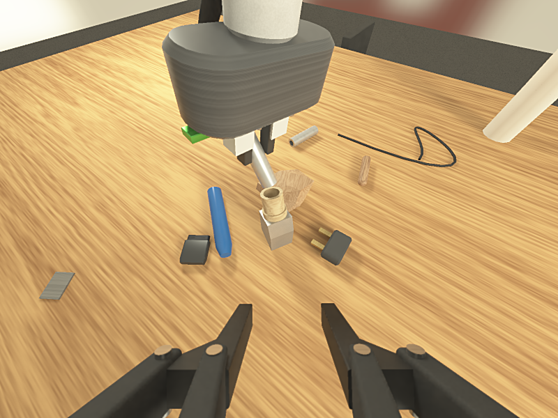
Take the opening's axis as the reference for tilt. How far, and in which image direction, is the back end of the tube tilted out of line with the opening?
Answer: 15° to the left
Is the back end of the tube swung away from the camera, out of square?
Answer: Yes
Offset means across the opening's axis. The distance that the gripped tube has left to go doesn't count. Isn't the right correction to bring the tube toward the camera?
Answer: No
